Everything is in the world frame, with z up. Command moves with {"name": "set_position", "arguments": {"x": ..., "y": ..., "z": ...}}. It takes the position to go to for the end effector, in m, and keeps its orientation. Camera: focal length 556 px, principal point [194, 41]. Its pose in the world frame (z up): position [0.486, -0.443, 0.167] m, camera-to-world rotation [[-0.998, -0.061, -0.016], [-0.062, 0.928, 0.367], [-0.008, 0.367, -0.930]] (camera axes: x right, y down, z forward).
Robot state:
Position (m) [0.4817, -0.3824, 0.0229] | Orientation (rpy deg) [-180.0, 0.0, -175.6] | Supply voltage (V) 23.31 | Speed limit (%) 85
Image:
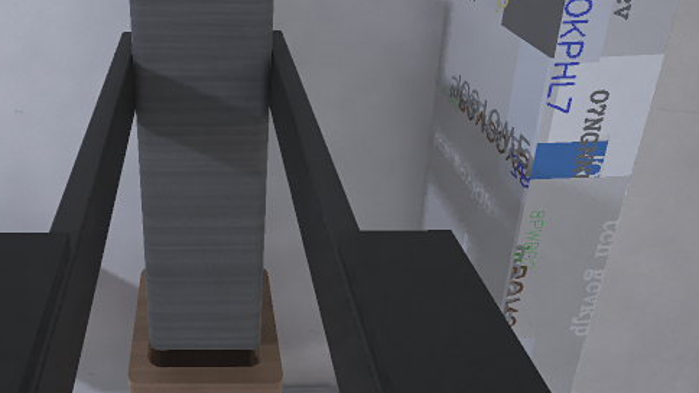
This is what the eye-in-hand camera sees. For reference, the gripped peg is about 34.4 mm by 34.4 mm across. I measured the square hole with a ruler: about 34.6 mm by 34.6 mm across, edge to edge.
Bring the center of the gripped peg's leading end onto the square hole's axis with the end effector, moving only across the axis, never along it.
{"name": "set_position", "arguments": {"x": 0.4817, "y": -0.3824, "z": 0.0229}}

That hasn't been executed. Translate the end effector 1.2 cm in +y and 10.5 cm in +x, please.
{"name": "set_position", "arguments": {"x": 0.5867, "y": -0.3704, "z": 0.0229}}
